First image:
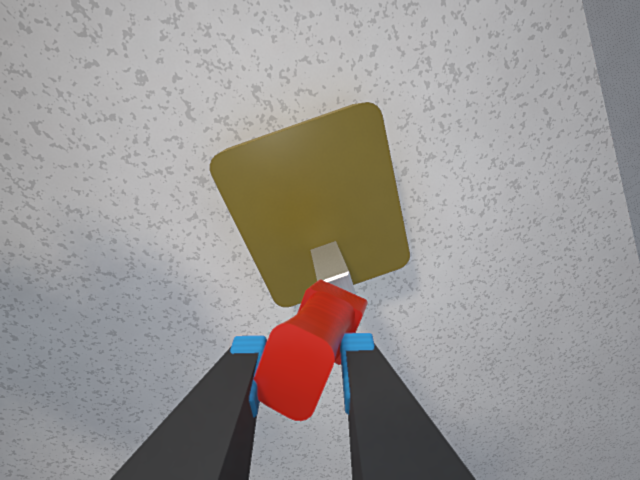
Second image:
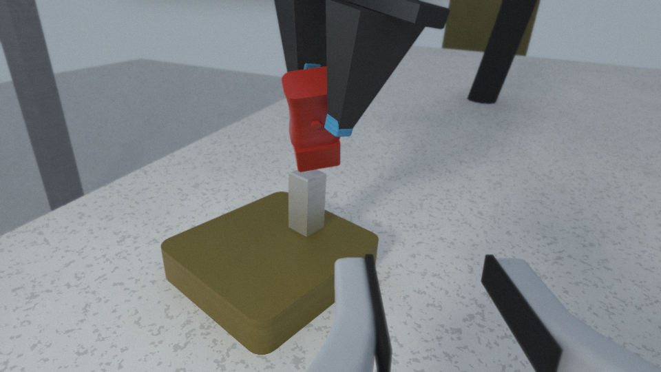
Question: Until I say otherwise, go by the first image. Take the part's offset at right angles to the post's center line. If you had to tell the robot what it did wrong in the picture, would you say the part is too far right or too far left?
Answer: I'd say it's too far left.

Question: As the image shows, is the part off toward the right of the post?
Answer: No

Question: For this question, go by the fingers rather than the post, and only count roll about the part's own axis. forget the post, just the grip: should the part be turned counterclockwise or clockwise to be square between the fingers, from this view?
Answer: counterclockwise

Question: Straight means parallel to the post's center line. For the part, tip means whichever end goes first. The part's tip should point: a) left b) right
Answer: a

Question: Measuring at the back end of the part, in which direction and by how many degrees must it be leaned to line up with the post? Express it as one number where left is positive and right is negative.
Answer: -17°

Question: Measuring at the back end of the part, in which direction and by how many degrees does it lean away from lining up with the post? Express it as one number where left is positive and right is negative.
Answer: +17°

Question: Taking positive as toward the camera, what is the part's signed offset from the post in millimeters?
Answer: -1.1 mm

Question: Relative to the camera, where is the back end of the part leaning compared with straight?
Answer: Toward the camera
